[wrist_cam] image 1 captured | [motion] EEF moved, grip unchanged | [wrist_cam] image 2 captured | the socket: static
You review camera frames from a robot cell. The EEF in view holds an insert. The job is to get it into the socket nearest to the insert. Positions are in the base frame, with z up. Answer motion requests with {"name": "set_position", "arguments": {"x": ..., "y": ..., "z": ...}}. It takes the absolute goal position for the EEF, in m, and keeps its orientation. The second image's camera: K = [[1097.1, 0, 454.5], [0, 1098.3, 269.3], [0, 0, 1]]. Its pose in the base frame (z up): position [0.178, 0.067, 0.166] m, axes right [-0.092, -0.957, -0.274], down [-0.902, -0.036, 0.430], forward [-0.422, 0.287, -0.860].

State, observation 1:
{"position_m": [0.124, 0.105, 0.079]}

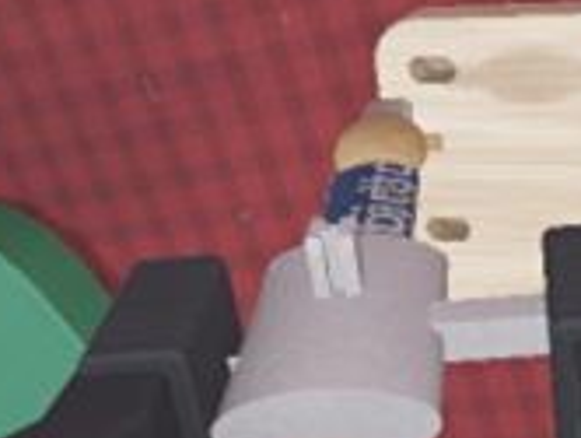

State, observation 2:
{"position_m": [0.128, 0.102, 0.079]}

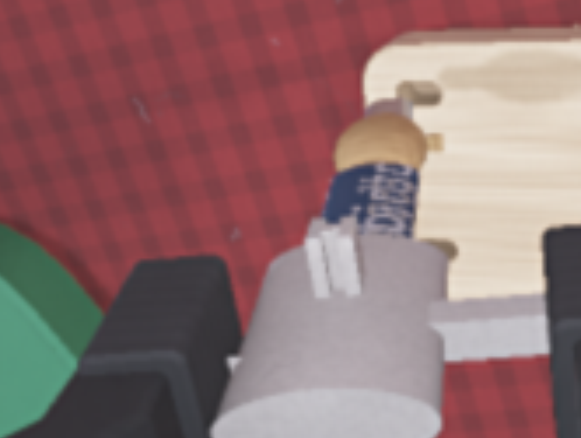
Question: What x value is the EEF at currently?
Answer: 0.128
